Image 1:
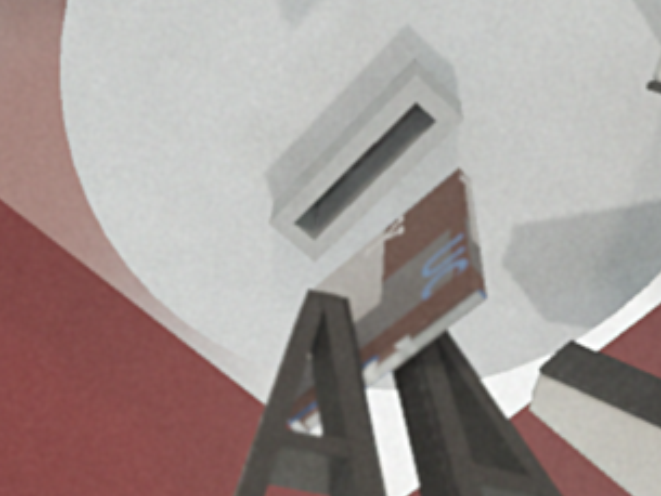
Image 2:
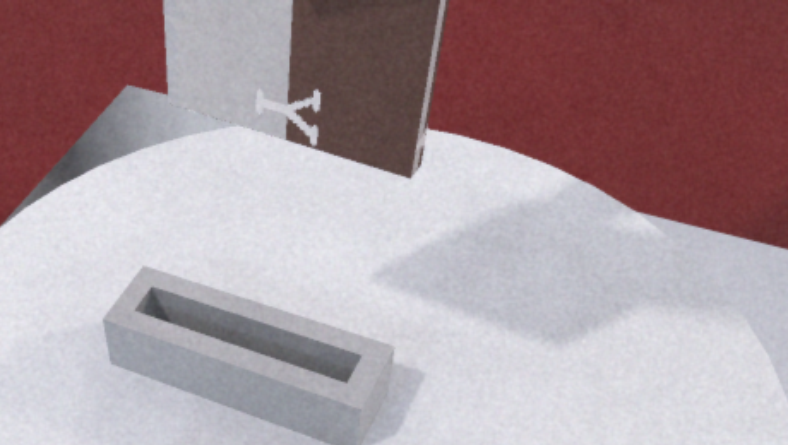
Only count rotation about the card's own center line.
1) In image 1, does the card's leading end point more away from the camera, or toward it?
away
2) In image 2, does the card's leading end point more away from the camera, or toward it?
away
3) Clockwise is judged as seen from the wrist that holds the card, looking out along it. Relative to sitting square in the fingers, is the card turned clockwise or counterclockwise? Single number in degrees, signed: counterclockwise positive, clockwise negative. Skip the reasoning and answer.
-28
